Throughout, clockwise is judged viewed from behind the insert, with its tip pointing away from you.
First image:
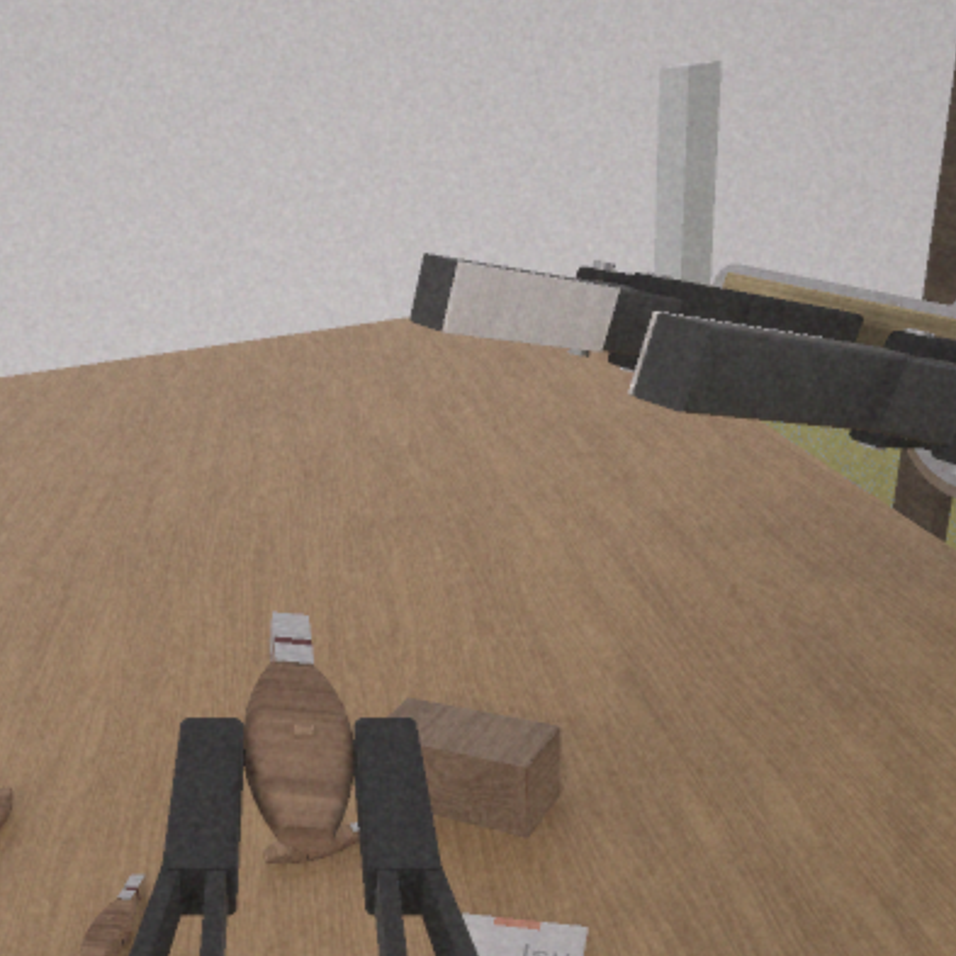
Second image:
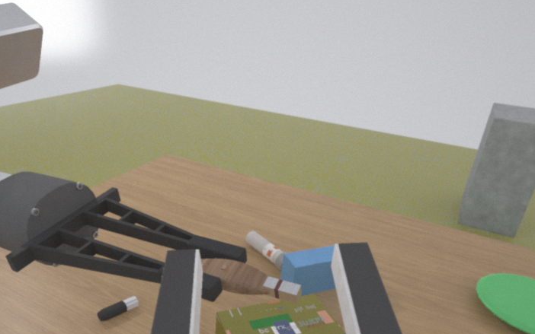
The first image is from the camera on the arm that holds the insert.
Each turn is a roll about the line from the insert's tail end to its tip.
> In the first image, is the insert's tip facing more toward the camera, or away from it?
away
